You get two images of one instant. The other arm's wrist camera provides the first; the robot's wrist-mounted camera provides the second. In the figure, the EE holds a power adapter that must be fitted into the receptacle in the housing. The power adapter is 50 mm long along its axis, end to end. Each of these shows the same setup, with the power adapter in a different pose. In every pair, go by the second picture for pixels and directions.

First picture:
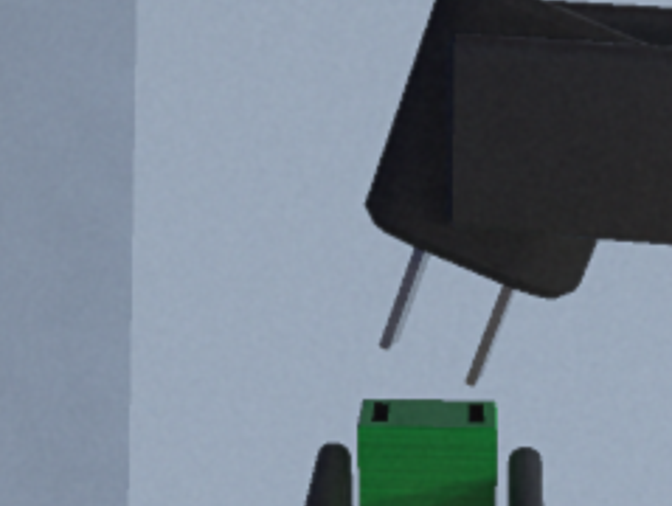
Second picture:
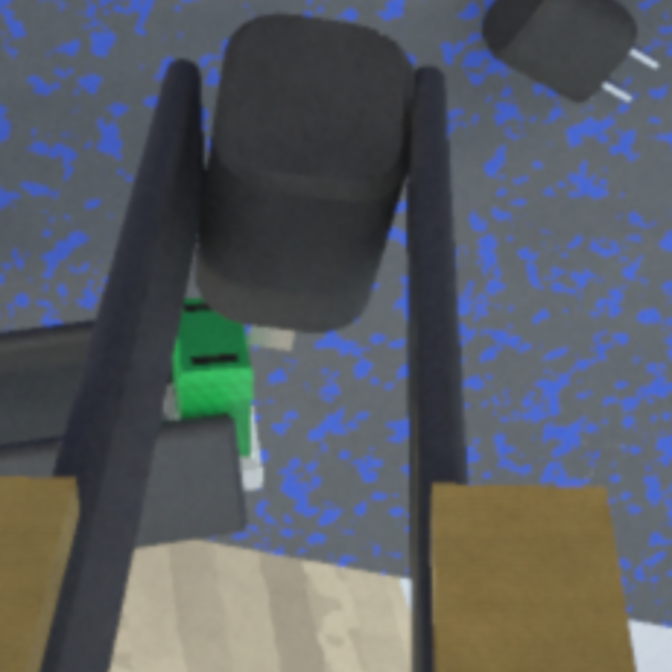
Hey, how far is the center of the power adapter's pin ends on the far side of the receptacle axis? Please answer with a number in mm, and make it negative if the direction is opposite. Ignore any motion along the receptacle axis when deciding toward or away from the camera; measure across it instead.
1.0

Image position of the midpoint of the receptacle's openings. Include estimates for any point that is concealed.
[210, 332]

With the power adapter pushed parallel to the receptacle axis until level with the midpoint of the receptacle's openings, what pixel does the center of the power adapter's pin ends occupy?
[273, 327]

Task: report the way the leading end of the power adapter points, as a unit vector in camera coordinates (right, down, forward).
[-0.19, 0.62, 0.76]

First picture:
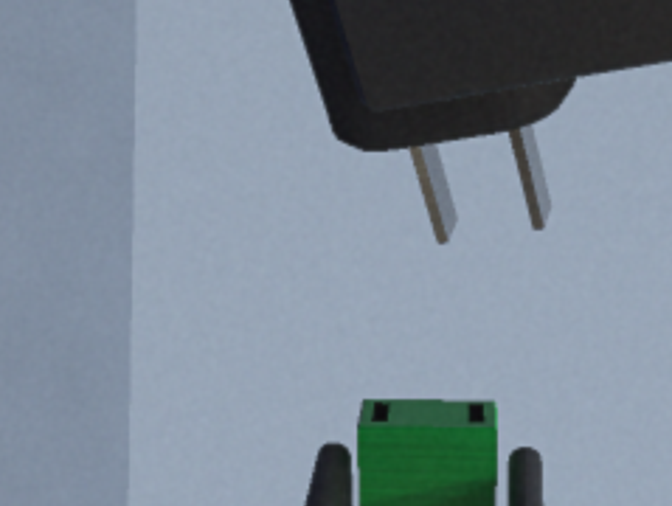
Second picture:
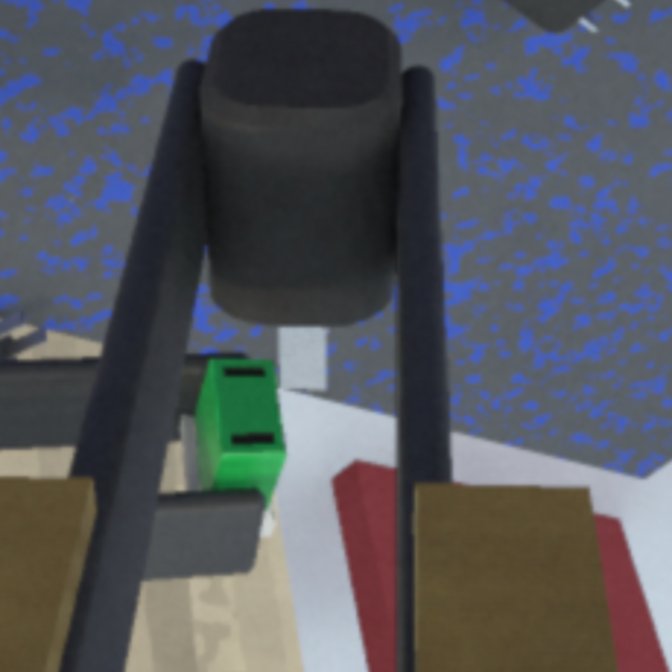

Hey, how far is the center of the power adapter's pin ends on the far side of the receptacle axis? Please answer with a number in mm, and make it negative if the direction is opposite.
-6.9

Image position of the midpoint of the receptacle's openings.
[248, 404]

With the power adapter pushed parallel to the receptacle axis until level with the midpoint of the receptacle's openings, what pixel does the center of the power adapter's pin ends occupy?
[273, 450]

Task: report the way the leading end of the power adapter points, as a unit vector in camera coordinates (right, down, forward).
[-0.04, 0.85, 0.53]

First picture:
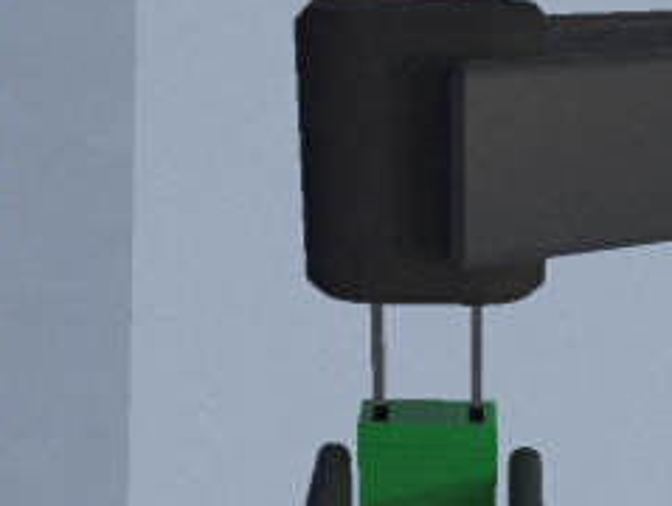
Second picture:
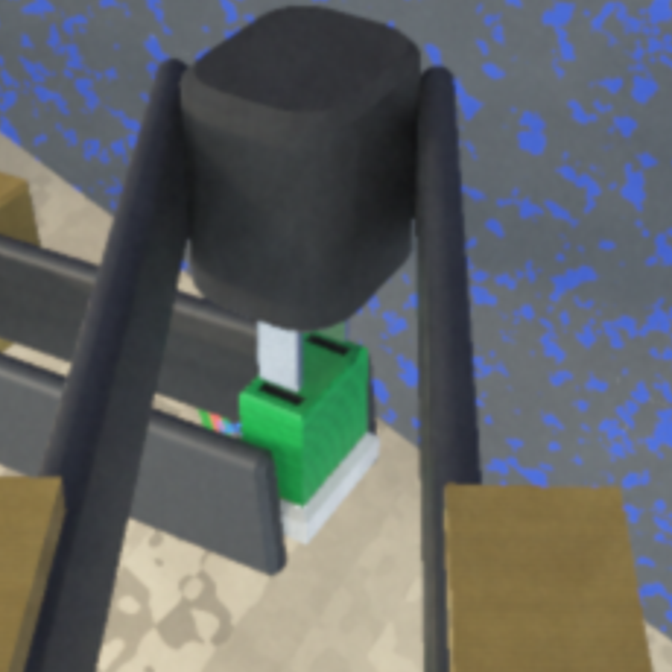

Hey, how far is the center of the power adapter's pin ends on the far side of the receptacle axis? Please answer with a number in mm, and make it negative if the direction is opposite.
0.0

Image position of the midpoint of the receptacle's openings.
[305, 368]

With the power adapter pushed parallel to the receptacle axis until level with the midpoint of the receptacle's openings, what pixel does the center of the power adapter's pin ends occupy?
[305, 368]

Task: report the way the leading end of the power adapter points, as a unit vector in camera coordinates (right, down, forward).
[-0.04, 0.85, 0.53]
